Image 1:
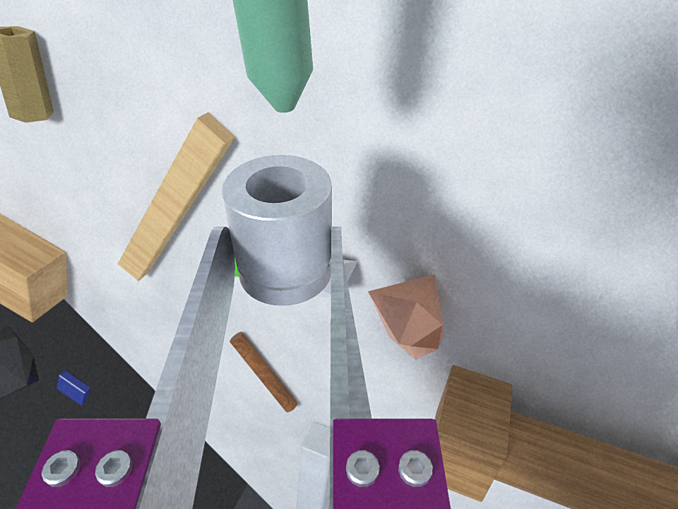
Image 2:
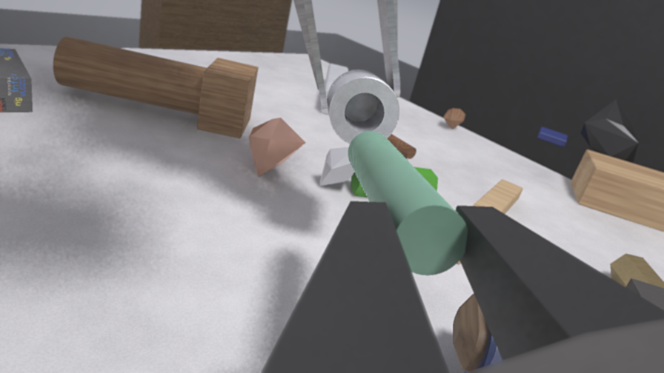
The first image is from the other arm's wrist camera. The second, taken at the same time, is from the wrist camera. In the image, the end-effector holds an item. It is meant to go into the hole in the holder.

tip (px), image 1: (284, 107)
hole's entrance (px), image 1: (276, 183)
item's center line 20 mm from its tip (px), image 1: (273, 21)
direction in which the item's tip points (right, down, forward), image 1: [0.05, 0.71, 0.70]
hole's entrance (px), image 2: (364, 112)
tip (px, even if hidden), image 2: (365, 146)
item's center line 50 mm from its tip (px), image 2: (393, 186)
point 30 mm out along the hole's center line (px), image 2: (373, 127)
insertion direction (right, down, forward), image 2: [-0.04, -0.31, 0.95]
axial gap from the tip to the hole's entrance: 16 mm
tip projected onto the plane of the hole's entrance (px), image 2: (361, 137)
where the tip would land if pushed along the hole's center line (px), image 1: (289, 162)

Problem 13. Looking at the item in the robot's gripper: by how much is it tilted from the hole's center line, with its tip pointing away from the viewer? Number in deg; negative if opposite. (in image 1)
0

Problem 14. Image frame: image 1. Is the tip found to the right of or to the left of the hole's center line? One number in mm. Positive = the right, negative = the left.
4

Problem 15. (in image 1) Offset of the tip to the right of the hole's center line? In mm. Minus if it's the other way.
4

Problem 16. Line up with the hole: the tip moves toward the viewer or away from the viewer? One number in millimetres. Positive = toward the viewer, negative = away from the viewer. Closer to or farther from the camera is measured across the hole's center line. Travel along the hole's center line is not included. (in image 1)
9

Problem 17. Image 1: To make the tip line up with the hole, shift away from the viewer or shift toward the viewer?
toward

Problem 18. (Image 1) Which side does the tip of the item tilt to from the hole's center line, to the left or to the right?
right

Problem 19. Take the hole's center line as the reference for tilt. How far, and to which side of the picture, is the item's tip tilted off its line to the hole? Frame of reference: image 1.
3° to the right
